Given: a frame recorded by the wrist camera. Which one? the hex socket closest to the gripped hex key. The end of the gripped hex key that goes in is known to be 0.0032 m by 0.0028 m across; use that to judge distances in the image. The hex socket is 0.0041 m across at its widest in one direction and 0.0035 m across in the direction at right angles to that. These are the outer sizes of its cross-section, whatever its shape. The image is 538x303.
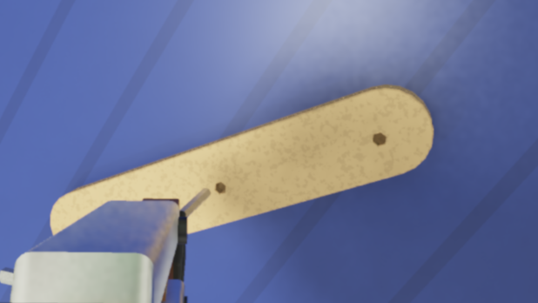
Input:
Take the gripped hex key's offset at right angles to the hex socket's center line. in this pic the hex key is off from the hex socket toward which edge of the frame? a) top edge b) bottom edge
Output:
a

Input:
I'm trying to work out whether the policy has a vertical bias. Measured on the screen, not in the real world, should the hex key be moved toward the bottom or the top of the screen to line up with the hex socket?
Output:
Bottom

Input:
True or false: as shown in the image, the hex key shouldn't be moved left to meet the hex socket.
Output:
True

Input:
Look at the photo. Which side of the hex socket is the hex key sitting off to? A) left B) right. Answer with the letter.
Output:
A
